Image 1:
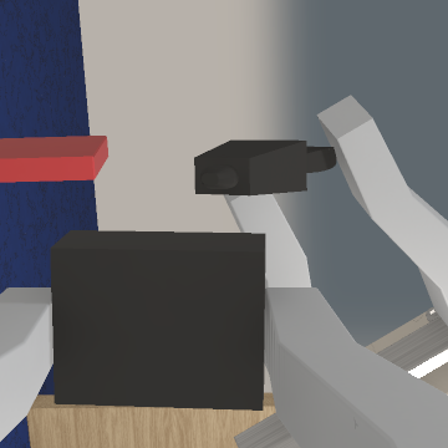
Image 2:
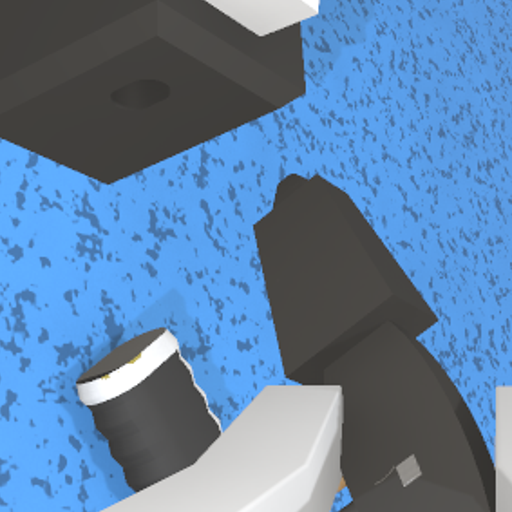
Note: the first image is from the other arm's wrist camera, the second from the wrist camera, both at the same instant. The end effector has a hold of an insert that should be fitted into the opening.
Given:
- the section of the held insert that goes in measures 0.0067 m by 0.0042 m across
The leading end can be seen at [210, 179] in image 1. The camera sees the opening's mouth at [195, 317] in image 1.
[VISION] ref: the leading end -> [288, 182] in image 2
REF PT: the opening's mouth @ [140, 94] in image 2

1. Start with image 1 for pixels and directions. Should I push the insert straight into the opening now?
No. Tilt the insert's tail end 21° left, pivoting on its leading end. Shift the insert 2 mm left and 24 mm down in the image. Then push it straight in.
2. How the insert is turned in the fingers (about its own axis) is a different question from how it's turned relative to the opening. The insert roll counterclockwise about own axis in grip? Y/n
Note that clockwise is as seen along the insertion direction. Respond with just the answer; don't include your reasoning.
yes
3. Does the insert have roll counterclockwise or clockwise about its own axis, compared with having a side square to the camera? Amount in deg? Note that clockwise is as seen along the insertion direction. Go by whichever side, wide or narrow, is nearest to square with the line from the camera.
counterclockwise, 14°
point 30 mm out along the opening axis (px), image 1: [208, 273]
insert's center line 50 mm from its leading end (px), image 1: [303, 156]
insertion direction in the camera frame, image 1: [-0.08, 0.14, -0.99]
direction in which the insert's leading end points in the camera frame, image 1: [-0.42, 0.10, -0.90]
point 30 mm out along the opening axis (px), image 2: [144, 335]
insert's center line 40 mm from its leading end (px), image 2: [400, 430]
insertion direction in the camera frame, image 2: [-0.14, -0.90, 0.41]
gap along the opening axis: 3 mm
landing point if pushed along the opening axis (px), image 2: [286, 159]
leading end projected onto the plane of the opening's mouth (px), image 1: [208, 182]
